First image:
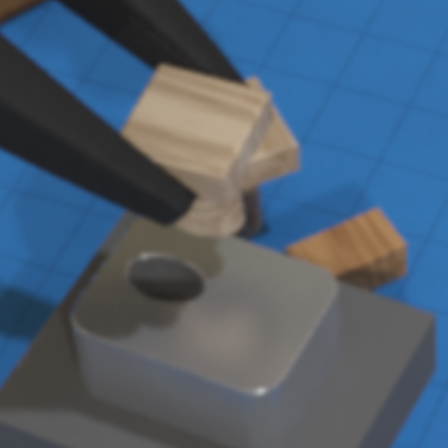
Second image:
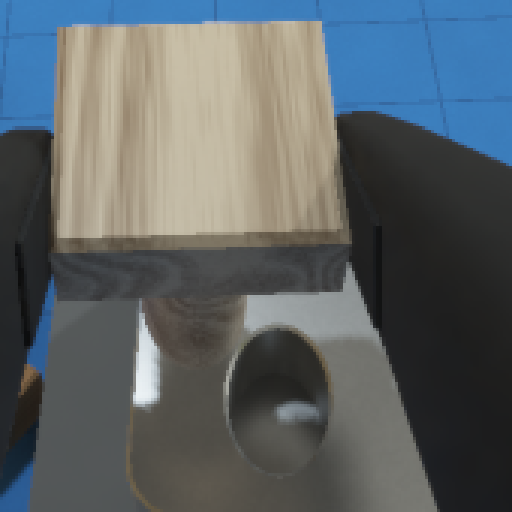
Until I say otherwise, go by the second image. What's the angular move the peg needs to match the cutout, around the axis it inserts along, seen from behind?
5 degrees clockwise

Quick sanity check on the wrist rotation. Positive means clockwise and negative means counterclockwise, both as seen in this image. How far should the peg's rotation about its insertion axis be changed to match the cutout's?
5°

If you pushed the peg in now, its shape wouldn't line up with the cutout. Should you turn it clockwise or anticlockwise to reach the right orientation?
Turn it clockwise.

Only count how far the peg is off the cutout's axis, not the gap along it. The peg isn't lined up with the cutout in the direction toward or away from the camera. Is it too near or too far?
Too far

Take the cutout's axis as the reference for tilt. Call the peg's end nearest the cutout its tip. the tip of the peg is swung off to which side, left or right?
left

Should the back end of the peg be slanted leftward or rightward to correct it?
It should be slanted leftward.

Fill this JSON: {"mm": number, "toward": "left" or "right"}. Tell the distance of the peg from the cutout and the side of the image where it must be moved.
{"mm": 11.0, "toward": "right"}
